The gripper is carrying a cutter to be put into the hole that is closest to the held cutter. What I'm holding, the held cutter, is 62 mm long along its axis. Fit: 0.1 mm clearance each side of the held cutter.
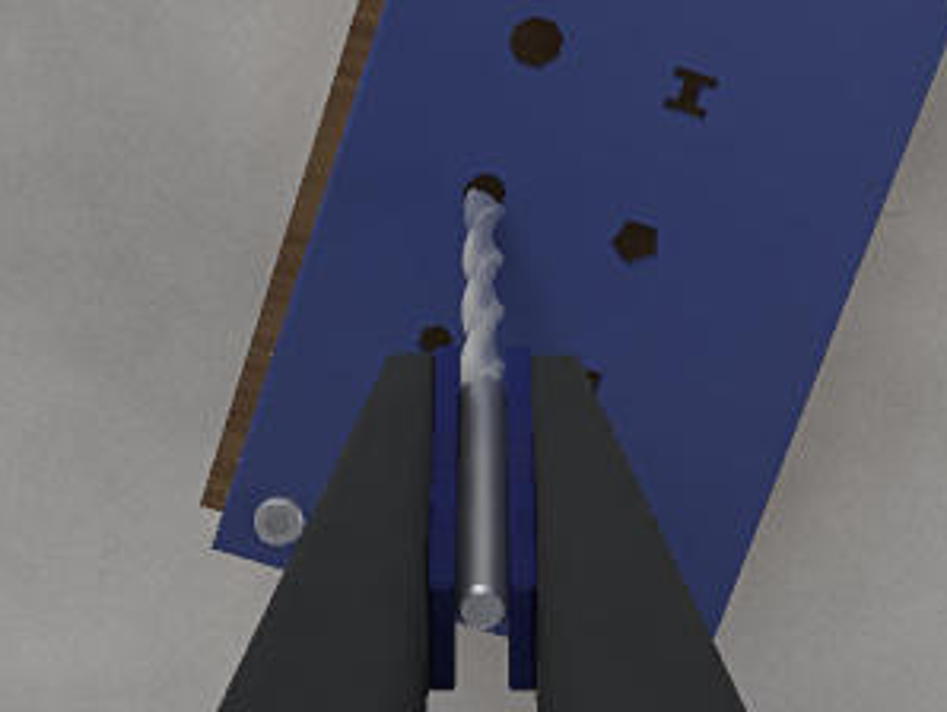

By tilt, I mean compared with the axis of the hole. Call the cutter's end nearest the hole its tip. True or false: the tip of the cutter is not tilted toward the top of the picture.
False
